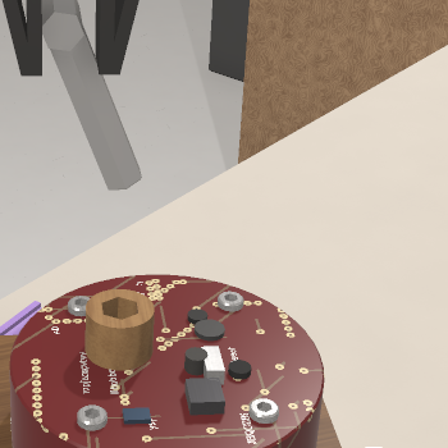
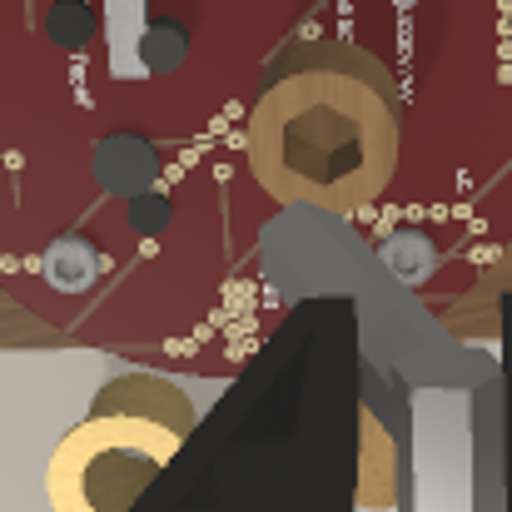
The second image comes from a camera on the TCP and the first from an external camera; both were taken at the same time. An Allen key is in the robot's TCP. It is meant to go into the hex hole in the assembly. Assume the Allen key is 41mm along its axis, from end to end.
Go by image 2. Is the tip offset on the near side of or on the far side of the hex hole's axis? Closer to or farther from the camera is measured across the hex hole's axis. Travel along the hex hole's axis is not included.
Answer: Near side
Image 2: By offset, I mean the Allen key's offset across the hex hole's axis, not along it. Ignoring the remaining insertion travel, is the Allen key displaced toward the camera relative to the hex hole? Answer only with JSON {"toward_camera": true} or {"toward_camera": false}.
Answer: {"toward_camera": true}
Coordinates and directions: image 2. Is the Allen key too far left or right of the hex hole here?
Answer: left
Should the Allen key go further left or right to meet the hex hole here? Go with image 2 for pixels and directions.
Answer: right
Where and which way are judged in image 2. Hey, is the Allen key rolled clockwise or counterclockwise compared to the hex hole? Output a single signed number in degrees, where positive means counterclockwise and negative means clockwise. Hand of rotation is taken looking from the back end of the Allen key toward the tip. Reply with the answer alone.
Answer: 0
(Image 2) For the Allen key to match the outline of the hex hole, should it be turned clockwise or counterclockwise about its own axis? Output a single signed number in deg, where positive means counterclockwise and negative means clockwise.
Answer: 0
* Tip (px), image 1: [124, 181]
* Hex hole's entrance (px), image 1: [120, 308]
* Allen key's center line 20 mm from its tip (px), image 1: [91, 97]
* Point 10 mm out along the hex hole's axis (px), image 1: [120, 269]
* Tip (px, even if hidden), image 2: [299, 242]
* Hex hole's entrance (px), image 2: [322, 145]
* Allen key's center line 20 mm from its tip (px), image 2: [376, 331]
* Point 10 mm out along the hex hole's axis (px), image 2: [316, 180]
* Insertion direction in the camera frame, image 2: [-0.02, -0.43, 0.90]
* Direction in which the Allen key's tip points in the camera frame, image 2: [-0.37, -0.41, 0.83]
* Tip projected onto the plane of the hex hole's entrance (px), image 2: [320, 116]
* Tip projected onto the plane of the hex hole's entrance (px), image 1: [121, 315]
